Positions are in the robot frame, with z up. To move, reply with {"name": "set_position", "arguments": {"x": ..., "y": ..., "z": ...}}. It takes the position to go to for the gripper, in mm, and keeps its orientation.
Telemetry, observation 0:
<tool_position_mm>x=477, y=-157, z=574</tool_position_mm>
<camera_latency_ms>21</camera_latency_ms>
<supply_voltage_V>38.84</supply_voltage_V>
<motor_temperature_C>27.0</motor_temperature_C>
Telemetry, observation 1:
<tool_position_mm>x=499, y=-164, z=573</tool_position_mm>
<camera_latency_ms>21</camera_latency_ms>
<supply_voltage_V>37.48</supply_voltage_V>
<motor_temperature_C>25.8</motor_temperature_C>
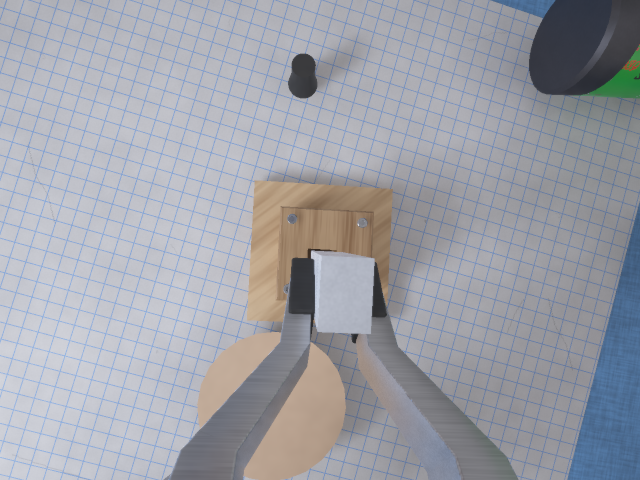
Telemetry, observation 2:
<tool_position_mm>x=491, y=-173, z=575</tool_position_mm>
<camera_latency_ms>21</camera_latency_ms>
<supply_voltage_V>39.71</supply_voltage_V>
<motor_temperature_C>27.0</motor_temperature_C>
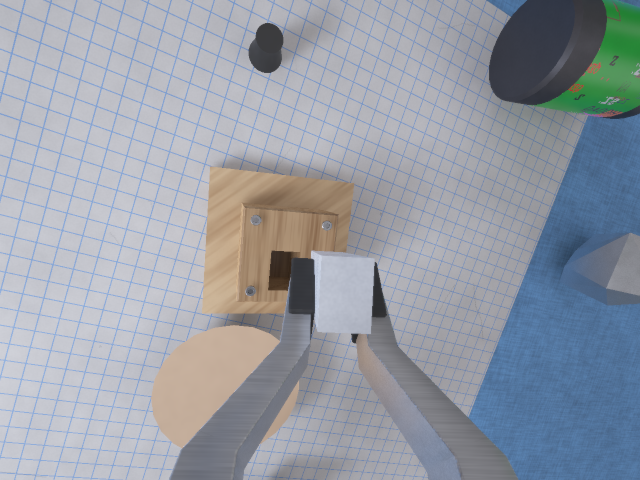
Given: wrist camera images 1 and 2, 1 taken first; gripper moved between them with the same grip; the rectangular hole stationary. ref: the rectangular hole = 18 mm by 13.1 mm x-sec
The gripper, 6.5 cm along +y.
{"name": "set_position", "arguments": {"x": 491, "y": -108, "z": 575}}
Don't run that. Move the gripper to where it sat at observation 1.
{"name": "set_position", "arguments": {"x": 499, "y": -164, "z": 573}}
